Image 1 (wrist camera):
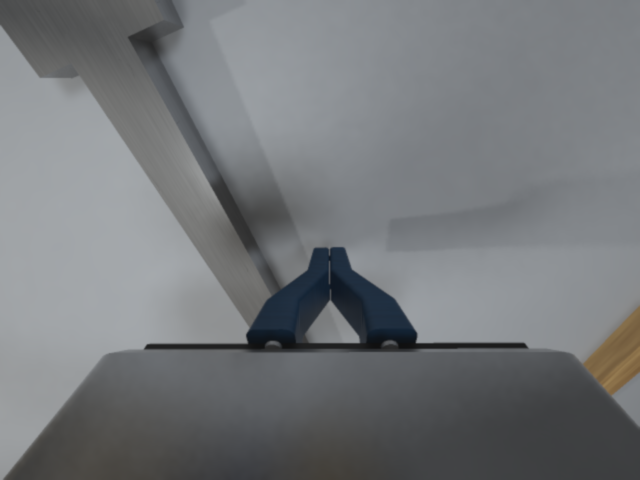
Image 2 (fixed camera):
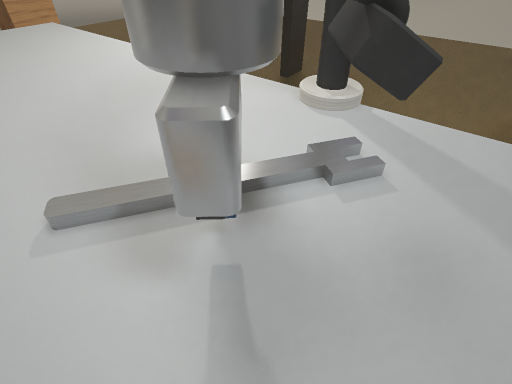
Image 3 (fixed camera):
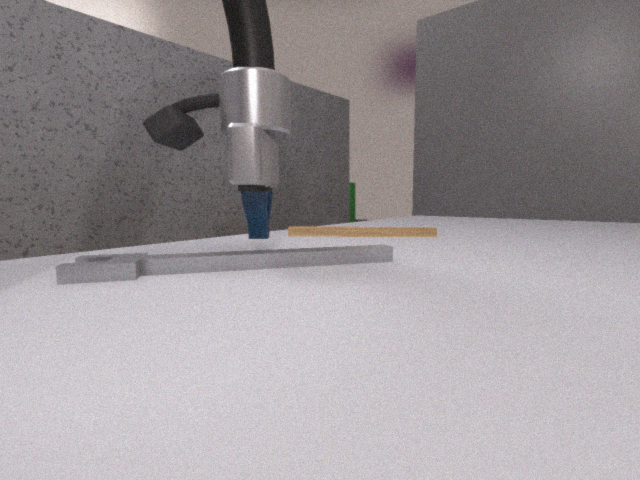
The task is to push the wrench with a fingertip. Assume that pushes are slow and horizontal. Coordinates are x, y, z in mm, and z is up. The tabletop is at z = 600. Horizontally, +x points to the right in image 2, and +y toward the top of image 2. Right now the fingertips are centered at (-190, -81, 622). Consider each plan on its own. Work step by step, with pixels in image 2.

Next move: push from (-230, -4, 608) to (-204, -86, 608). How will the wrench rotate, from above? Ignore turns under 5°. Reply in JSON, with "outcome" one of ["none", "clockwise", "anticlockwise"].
Center of mass: (243, 178)
Path: (189, 166) to (205, 228)
Looking along the push, its line passes 45 mm right of the center of mass.
Pushing on the right turns it counterclockwise.
Answer: {"outcome": "anticlockwise"}

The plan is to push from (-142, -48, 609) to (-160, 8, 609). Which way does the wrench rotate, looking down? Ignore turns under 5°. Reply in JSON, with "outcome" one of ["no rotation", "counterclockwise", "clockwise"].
Center of mass: (243, 178)
Path: (283, 195) to (261, 159)
Looking along the push, its line passes 26 mm right of the center of mass.
Pushing on the right turns it counterclockwise.
Answer: {"outcome": "counterclockwise"}
